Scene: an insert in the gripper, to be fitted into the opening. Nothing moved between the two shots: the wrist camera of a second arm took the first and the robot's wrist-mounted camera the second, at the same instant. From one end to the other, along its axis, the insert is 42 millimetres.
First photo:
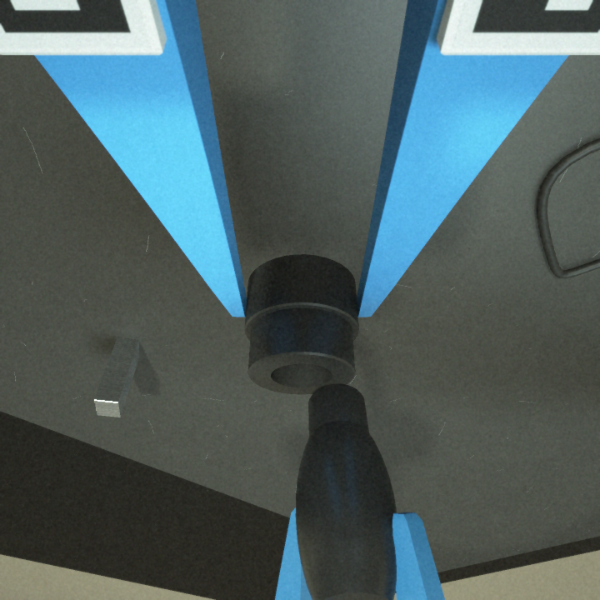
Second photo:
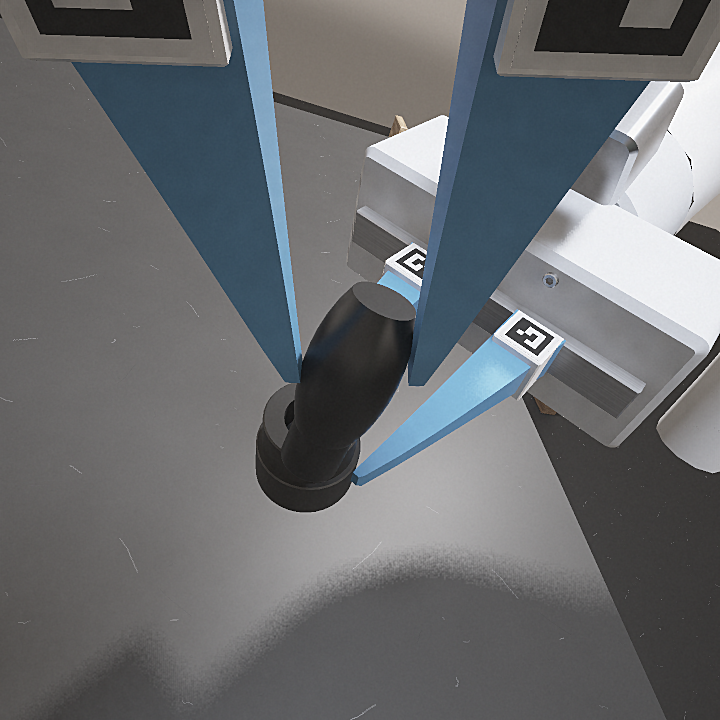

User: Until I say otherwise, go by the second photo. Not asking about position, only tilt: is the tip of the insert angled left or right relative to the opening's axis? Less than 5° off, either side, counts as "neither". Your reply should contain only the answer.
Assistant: left
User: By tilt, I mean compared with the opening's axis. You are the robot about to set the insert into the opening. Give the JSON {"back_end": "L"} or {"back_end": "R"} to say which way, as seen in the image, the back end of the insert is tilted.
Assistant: {"back_end": "R"}
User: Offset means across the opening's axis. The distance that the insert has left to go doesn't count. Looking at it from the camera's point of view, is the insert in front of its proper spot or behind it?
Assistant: front
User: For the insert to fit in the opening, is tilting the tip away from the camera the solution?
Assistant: Yes
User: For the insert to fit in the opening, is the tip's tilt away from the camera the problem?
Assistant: No
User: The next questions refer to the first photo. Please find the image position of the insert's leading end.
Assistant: (336, 401)
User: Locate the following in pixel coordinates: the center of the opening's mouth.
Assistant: (301, 376)
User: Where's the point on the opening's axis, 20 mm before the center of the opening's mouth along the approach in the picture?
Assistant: (301, 471)
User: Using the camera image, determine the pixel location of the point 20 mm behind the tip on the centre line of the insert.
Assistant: (342, 479)
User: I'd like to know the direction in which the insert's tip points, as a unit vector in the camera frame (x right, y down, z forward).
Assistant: [-0.01, -0.62, 0.78]
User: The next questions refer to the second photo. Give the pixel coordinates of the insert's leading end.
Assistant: (308, 460)
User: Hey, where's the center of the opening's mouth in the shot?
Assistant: (312, 417)
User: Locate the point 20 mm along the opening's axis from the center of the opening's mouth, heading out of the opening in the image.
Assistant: (320, 364)
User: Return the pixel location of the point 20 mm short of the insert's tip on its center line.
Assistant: (340, 392)
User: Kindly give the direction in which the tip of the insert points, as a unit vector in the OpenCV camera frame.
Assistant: [-0.37, 0.77, 0.51]
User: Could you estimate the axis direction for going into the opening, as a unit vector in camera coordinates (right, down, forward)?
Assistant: [-0.15, 0.64, 0.75]
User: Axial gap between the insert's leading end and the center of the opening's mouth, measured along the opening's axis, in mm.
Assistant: 2.3 mm
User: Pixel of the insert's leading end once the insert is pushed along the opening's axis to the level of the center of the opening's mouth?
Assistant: (308, 465)
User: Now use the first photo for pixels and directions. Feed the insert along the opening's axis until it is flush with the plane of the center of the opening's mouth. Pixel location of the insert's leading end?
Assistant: (335, 392)
